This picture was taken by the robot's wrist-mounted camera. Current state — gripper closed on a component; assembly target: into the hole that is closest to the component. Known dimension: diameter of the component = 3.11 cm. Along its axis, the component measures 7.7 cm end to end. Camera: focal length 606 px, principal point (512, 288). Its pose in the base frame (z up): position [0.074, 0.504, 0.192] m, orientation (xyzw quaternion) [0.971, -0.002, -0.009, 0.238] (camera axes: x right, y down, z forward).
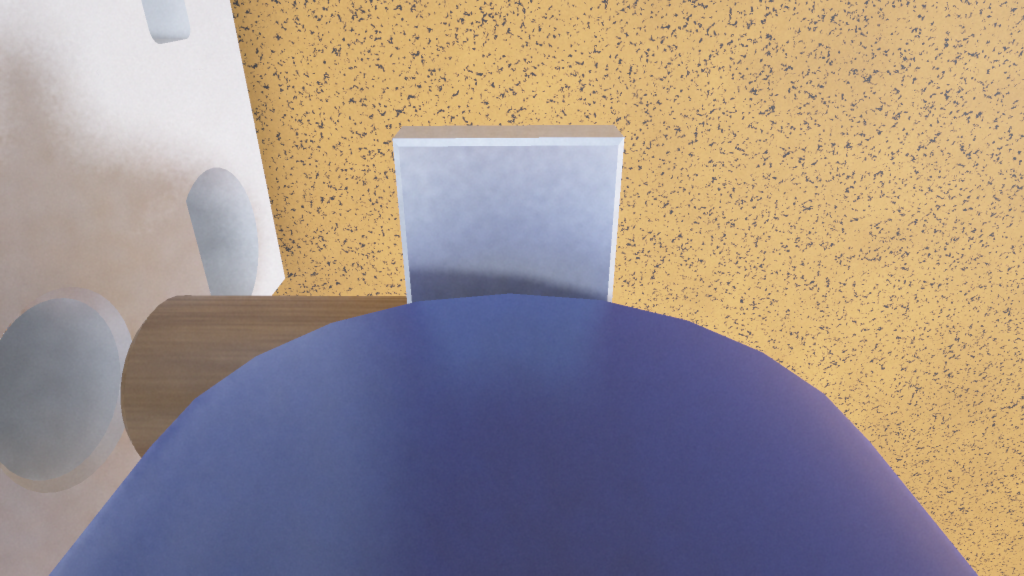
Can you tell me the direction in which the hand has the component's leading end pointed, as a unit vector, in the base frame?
[-1.00, 0.00, 0.00]
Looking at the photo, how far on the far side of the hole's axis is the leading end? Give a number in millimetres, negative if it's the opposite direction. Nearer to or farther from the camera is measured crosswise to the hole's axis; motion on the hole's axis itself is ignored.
0.5
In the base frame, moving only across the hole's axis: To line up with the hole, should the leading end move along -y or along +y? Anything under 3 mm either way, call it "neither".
neither
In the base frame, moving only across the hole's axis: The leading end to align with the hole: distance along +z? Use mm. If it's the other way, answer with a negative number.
1.1
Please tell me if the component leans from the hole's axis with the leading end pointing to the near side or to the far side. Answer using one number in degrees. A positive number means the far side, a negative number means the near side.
0
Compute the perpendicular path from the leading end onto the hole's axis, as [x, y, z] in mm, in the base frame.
[0.0, -0.6, 1.1]
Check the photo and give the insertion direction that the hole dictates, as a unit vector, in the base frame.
[-1.00, 0.00, 0.00]
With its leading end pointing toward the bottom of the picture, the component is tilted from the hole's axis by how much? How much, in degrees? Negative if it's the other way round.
0
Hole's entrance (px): (72, 387)
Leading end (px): (170, 381)
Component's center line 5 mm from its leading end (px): (197, 381)
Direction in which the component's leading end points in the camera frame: [-1.00, 0.00, 0.02]
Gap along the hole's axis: 17.3 mm
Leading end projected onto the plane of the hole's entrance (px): (75, 380)
